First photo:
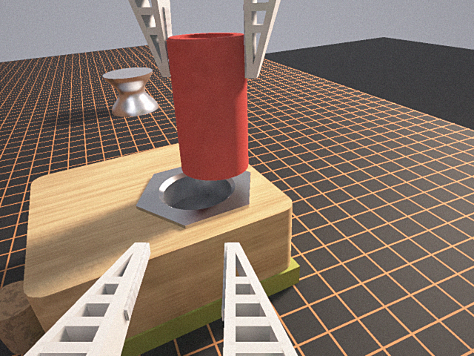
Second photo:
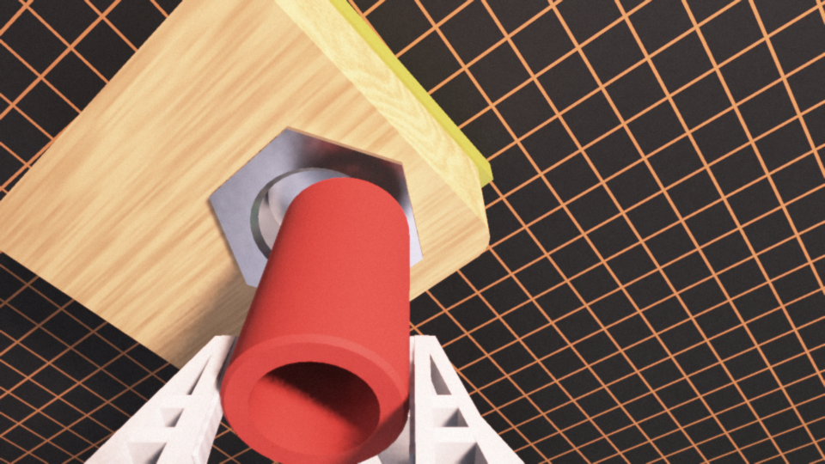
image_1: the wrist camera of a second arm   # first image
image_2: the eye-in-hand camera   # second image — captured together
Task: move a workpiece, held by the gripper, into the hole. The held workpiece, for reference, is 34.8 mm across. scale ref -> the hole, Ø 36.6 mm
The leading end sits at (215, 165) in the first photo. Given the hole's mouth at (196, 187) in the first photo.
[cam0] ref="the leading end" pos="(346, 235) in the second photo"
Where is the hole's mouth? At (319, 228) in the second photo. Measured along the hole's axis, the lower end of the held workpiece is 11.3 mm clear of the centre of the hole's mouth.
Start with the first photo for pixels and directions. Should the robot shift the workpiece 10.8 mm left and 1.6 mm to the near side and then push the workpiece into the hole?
No. Tilt the workpiece's back end 3° to the near side, pivoting on its leading end. Then make that move, and guide it straight in.
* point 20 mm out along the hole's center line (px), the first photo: (192, 153)
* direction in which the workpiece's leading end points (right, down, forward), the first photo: [0.03, 0.89, 0.46]
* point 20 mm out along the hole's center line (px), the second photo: (308, 270)
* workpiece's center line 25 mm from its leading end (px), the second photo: (336, 289)
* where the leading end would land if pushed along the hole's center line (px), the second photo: (350, 213)
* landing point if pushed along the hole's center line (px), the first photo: (217, 183)
